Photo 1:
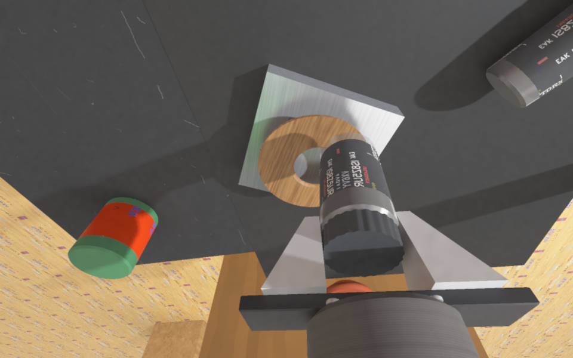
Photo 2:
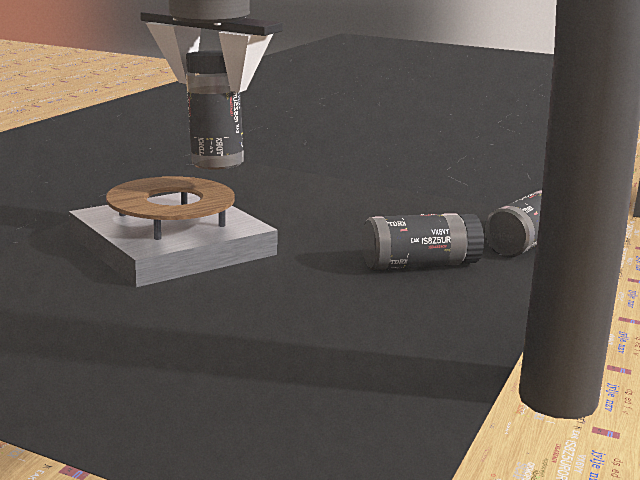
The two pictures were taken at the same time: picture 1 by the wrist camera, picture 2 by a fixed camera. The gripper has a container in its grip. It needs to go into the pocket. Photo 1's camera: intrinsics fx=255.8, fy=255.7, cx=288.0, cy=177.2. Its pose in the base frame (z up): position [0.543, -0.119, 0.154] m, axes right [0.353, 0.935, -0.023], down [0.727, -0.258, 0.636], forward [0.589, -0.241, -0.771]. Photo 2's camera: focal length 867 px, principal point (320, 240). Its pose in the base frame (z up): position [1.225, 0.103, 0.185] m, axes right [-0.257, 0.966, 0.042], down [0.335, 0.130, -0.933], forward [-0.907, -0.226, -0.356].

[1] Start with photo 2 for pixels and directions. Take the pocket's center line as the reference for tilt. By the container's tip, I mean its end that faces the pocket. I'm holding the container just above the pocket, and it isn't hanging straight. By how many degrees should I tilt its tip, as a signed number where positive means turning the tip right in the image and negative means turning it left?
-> -3.1°

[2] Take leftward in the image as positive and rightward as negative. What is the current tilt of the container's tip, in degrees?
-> -3.1°

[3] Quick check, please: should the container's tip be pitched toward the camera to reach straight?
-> No

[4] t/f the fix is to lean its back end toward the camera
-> true

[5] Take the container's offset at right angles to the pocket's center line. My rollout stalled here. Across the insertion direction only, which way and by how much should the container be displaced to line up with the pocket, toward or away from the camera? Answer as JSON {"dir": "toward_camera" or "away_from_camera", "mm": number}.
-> {"dir": "toward_camera", "mm": 8.9}

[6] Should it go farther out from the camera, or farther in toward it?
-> Farther in toward the camera, 8.9 mm.

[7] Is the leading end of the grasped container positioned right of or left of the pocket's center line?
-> Right
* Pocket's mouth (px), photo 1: (317, 168)
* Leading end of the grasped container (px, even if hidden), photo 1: (347, 155)
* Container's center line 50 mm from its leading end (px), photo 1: (355, 207)
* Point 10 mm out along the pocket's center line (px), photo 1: (318, 176)
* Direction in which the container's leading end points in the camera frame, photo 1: [0.09, -0.64, 0.77]
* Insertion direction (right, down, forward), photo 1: [0.02, -0.64, 0.77]
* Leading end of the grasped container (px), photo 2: (218, 163)
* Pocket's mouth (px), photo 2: (173, 195)
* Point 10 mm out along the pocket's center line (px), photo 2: (173, 182)
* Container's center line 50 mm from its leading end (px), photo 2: (214, 95)
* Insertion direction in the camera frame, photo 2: [-0.04, 0.93, 0.36]
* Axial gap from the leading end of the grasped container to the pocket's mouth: 21.7 mm
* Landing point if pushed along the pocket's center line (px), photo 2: (218, 192)
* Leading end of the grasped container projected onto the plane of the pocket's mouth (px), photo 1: (343, 138)
